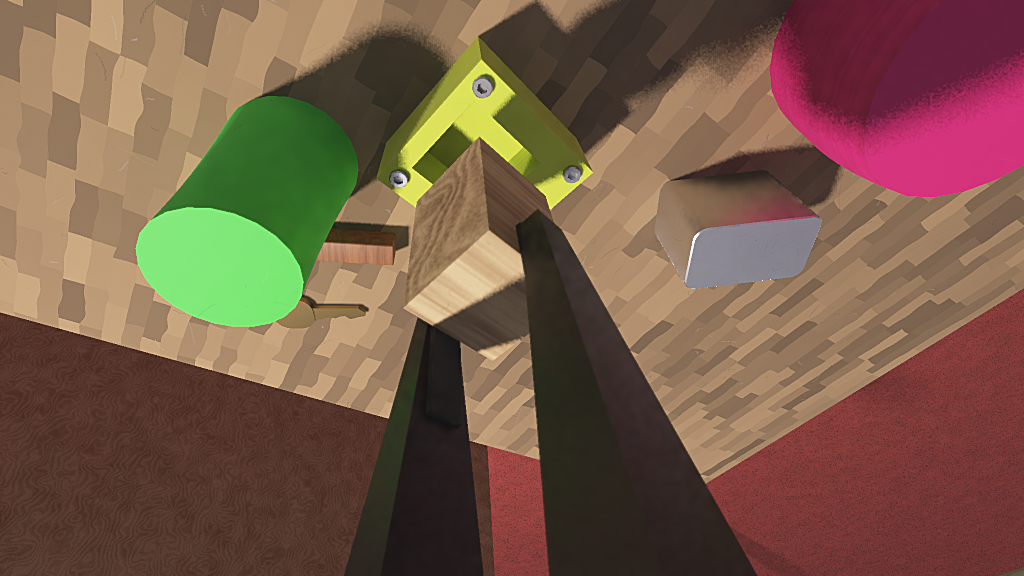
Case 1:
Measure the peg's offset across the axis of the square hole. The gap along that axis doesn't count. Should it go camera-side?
No.
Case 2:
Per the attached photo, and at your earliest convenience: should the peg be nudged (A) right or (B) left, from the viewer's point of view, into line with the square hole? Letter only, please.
B
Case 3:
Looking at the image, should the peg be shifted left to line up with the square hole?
Yes
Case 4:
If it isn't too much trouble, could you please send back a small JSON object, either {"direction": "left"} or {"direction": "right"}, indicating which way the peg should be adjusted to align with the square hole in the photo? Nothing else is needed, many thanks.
{"direction": "left"}
